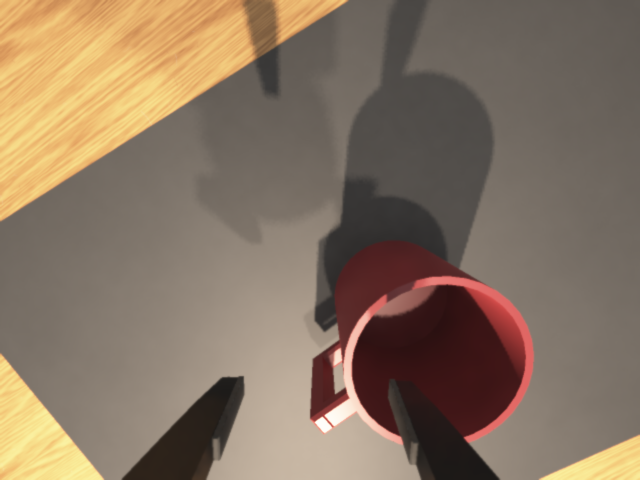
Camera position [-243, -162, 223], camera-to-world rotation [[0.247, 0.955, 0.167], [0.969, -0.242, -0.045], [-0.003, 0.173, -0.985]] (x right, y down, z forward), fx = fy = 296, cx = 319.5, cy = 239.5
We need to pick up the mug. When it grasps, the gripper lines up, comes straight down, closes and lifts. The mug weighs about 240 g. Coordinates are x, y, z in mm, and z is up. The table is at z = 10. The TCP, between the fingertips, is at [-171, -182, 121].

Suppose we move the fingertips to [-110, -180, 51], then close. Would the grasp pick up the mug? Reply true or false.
false

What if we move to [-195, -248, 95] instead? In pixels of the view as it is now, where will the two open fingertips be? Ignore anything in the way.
[107, 334] and [226, 337]

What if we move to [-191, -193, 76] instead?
[233, 299] and [338, 302]

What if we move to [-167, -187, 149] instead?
[206, 464] and [394, 469]

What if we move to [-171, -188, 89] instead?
[248, 345] and [360, 347]

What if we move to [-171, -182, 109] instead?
[251, 366] and [382, 369]

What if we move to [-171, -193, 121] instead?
[217, 391] and [360, 394]

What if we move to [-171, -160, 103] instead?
[302, 347] and [428, 350]

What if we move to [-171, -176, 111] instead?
[263, 366] and [396, 369]
